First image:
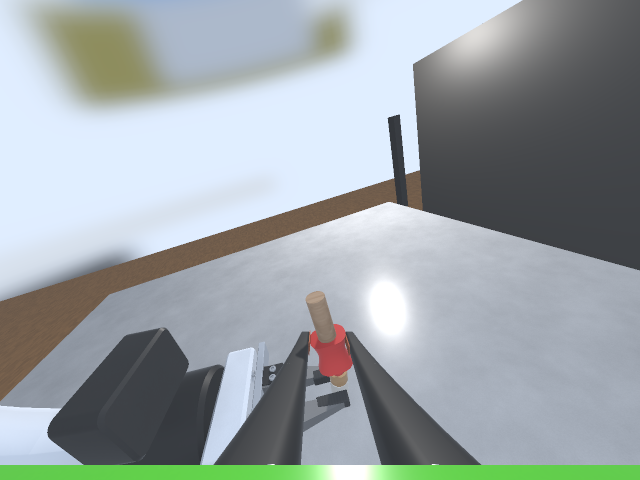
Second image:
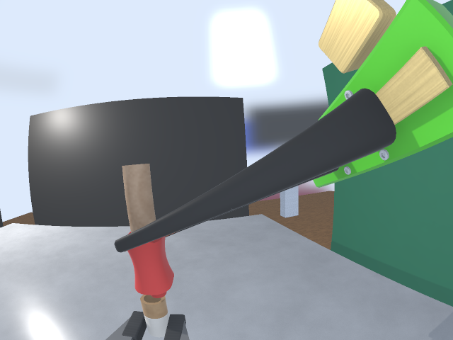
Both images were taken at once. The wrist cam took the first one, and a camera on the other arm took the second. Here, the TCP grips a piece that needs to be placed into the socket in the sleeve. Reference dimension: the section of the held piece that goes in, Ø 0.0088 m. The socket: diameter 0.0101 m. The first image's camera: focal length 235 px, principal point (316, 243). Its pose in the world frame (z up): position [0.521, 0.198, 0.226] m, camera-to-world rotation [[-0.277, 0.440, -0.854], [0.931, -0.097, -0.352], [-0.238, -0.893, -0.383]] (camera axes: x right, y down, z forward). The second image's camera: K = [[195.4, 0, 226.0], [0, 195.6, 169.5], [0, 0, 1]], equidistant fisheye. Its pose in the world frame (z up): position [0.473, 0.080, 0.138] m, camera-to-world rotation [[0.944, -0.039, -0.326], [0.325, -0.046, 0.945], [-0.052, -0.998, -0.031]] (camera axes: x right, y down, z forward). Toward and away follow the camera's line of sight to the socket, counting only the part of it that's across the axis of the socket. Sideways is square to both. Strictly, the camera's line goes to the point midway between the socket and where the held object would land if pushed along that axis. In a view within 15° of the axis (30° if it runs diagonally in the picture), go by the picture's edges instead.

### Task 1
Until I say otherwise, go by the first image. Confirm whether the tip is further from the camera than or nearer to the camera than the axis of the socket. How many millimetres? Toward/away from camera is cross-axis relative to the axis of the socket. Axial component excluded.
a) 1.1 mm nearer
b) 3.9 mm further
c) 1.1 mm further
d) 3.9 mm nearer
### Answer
d

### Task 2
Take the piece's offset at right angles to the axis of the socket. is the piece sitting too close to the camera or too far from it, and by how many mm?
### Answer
too close to the camera, 3.9 mm

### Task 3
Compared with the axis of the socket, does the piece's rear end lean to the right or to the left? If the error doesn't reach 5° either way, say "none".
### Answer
Left

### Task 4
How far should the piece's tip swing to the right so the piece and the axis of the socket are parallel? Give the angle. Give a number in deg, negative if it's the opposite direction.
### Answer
-8

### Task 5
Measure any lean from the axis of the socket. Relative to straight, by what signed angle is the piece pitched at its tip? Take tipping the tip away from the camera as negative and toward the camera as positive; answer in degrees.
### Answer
+2°
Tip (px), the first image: (338, 371)
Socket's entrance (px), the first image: (337, 369)
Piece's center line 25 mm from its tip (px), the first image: (330, 345)
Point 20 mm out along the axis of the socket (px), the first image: (335, 350)
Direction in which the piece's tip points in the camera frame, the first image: [0.25, 0.90, 0.36]
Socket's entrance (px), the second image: (152, 298)
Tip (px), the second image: (158, 293)
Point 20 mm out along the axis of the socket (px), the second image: (147, 264)
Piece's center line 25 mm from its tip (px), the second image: (148, 252)
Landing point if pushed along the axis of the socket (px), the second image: (159, 298)
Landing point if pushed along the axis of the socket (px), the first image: (338, 374)

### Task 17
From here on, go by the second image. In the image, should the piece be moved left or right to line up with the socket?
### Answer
Left

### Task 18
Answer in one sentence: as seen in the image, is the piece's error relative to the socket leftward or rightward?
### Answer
Its error is rightward.

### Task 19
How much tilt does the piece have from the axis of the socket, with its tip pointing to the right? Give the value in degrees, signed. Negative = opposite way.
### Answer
5

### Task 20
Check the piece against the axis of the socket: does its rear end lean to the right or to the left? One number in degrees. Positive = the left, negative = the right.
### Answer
5
